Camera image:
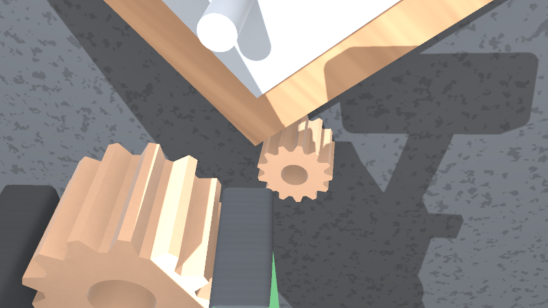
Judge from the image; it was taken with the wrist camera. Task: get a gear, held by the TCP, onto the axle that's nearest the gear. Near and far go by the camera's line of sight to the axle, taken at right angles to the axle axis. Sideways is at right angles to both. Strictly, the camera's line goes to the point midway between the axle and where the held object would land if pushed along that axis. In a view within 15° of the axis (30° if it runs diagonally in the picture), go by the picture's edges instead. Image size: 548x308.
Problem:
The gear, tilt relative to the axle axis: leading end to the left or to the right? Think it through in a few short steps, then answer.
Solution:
Leading end at (149, 202)
20 mm back along its center line: (125, 288)
If it were straight, that would be at (109, 288)
The difference has a component of 14.4 px to the right
At about 6.15 px/mm, that's 14.4 / 6.15 = 2.3 mm
Its tail end leans asin(2.3 / 20) = 7° that way, so its leading end points to the left
Answer: Left

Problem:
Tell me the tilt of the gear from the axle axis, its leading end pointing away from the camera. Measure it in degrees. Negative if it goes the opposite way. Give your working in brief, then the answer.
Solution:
If it were straight, the gear would be seen about 51° from end-on
It's seen about 47° from end-on
Its tail end leans 51 - 47 = 4° nearer to the camera, so its leading end points further from the camera
Answer: 4

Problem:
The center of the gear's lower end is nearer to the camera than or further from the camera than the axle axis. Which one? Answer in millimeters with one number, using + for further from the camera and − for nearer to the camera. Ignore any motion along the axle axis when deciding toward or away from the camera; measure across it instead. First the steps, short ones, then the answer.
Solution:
Leading end at (149, 202), axle at (217, 33)
Gap along the axis ≈ 46.6 mm
Pushed straight on, it lands at (207, 79)
Its miss has a component of 45.9 px further from the camera
Scale that way ≈ 3.27 px/mm
Offset = 45.9 / 3.27 = 14.0 mm
Answer: 14.0

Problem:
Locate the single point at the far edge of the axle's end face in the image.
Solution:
(209, 49)

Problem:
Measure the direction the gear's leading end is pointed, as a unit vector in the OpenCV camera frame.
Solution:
[0.00, -0.66, 0.75]

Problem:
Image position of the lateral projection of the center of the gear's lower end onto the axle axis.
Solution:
(157, 150)

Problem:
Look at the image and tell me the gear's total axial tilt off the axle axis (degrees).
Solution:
8
